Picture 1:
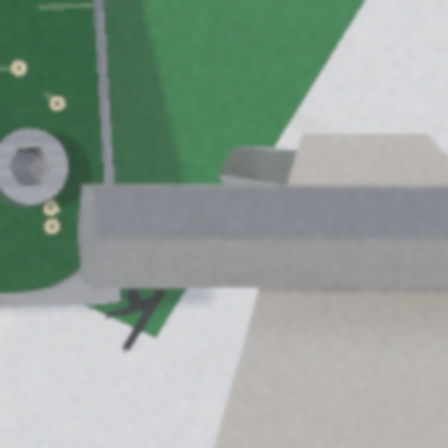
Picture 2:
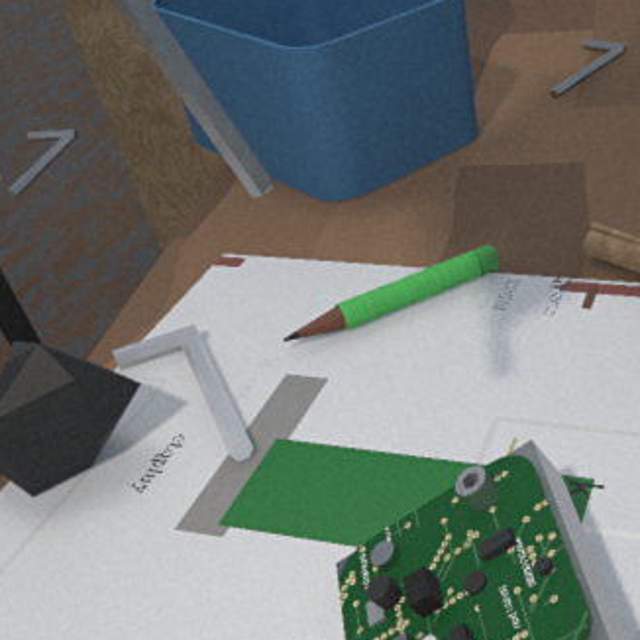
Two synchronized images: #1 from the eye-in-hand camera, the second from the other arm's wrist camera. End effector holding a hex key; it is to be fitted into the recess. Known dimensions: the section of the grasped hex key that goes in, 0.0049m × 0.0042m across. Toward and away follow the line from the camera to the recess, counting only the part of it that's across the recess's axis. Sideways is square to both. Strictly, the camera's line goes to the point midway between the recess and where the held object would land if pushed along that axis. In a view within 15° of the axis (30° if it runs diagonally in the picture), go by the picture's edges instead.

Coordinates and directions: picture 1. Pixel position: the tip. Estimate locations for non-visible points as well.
(248, 174)

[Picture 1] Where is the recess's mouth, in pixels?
(30, 166)

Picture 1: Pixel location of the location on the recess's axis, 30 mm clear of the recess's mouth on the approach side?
(68, 139)

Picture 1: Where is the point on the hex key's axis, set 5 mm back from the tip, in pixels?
(265, 176)

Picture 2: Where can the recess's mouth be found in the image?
(470, 480)

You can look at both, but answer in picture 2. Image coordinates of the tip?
(263, 190)

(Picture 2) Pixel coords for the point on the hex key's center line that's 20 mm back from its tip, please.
(189, 85)

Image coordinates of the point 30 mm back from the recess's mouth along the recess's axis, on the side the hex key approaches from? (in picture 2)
(396, 404)

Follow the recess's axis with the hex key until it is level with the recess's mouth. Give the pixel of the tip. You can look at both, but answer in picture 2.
(492, 447)

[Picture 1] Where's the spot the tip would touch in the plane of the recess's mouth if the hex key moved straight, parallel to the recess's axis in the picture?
(85, 234)

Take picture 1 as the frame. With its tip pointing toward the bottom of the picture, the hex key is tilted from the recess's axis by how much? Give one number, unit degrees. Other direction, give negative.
-7

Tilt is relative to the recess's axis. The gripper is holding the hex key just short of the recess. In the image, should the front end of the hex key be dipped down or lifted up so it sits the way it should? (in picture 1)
down

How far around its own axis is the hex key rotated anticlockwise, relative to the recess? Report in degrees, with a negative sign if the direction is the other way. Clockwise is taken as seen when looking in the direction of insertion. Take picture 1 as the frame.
-2

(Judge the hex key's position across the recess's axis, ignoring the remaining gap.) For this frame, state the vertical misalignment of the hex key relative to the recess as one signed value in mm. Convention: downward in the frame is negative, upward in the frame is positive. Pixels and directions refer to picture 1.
-8.0 mm

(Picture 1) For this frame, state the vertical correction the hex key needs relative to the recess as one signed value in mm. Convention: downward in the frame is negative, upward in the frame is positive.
+8.0 mm

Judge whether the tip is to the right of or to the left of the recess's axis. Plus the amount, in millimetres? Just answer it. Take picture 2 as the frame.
9.6 mm right

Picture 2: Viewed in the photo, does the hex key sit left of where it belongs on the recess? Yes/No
No
